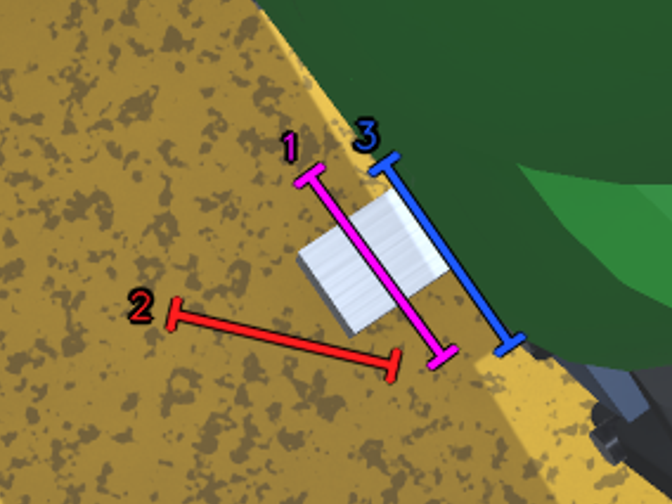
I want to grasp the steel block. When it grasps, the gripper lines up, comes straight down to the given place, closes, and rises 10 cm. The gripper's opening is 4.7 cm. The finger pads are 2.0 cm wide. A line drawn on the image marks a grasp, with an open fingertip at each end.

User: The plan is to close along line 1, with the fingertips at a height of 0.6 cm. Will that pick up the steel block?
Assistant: Yes
